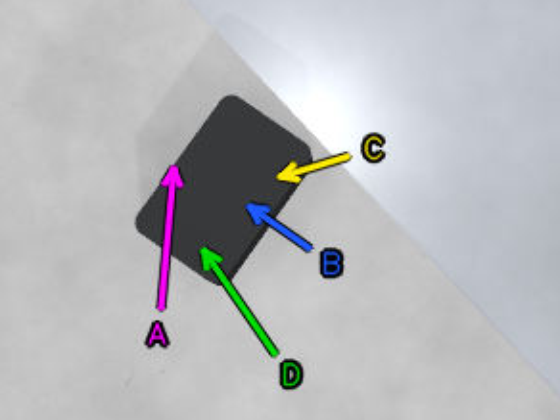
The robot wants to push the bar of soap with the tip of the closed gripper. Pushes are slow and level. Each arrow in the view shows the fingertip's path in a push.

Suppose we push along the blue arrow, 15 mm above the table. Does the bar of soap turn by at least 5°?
No.
